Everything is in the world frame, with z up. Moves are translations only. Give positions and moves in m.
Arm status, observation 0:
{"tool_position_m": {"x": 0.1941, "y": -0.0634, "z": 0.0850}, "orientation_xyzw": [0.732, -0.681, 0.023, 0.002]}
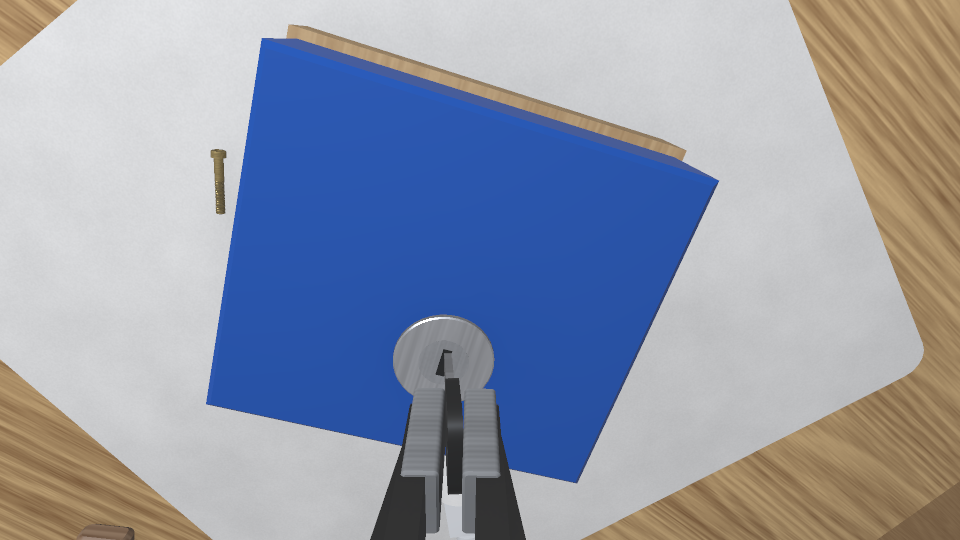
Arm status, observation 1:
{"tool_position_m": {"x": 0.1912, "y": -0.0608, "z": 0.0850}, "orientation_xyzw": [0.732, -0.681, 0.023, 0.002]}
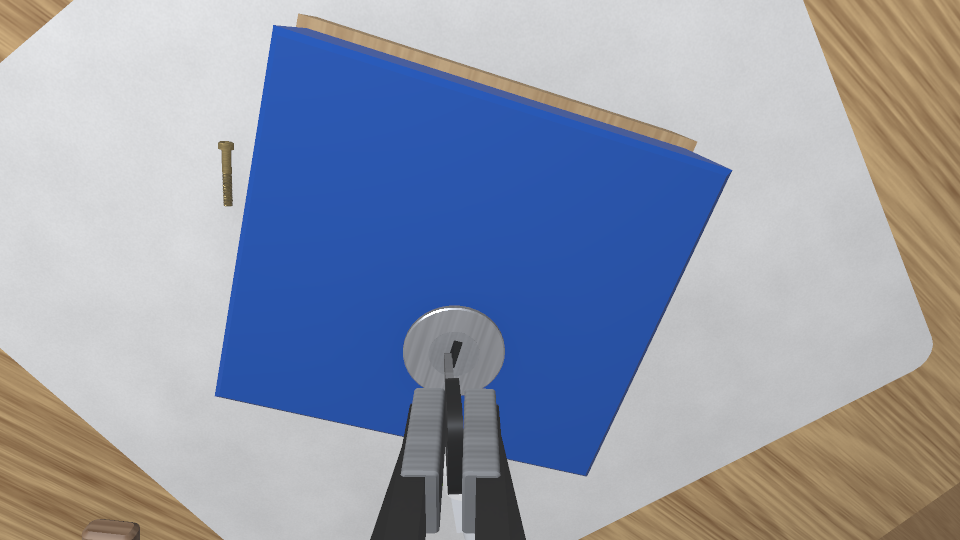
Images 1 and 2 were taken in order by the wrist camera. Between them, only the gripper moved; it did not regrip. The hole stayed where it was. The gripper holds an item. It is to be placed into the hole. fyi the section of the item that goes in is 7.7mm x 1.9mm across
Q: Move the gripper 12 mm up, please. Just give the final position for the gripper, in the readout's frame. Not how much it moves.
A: {"x": 0.1912, "y": -0.0608, "z": 0.0970}
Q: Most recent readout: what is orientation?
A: [0.732, -0.681, 0.023, 0.002]
